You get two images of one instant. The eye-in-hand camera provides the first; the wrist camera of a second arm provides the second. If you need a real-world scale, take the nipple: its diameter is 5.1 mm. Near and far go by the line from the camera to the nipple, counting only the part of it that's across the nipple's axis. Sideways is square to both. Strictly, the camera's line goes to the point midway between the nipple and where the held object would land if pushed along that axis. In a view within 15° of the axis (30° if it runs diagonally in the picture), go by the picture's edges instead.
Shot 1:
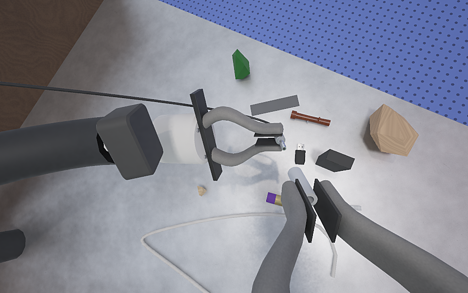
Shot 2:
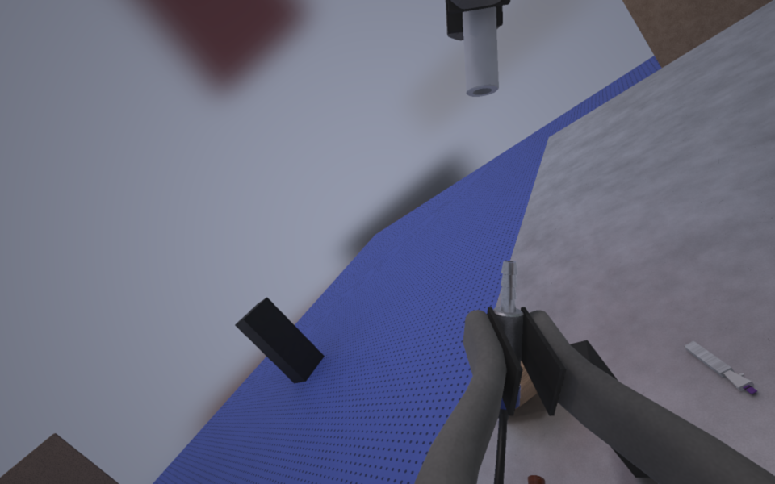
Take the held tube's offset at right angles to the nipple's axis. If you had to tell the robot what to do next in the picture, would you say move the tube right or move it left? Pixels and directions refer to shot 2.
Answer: I'd say move it right.
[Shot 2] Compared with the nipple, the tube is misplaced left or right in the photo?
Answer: Left
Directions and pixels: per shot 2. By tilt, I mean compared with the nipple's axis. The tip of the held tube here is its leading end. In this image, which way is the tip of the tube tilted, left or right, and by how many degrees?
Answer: Right, 4 degrees
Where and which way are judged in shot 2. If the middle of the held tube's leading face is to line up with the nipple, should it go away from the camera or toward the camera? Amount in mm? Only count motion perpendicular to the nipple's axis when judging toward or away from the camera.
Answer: away, 6.6 mm
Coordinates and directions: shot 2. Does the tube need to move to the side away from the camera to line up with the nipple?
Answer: Yes
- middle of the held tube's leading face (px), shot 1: [294, 172]
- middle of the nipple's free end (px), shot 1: [284, 148]
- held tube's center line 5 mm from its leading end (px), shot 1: [296, 176]
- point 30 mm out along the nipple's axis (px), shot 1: [292, 167]
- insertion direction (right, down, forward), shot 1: [0.01, -0.48, 0.88]
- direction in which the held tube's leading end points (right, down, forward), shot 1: [0.01, -0.41, 0.91]
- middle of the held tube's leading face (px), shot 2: [482, 91]
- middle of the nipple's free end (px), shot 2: [509, 261]
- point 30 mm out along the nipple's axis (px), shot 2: [513, 167]
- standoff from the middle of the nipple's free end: 52.0 mm
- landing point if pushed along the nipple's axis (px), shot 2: [477, 263]
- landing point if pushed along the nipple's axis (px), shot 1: [279, 138]
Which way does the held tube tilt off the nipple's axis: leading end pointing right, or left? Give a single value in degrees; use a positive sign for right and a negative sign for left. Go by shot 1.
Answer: -2
